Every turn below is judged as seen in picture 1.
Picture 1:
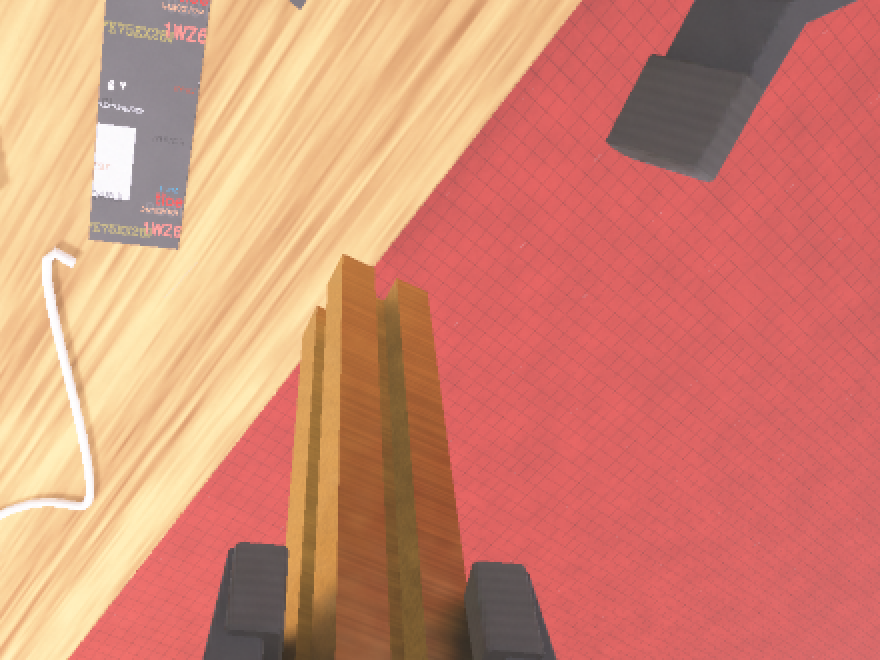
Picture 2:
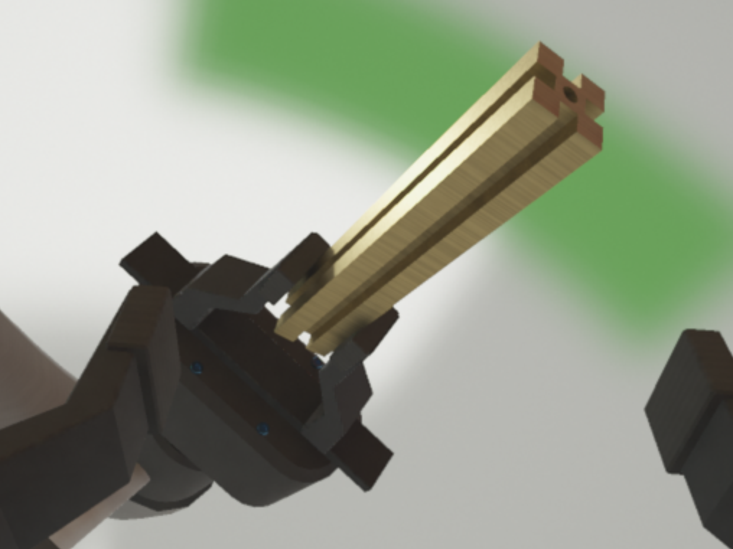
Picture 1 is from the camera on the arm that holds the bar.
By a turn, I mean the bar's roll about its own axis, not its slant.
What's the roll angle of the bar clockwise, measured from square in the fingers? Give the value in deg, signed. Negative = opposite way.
20

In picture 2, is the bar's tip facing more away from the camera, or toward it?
toward
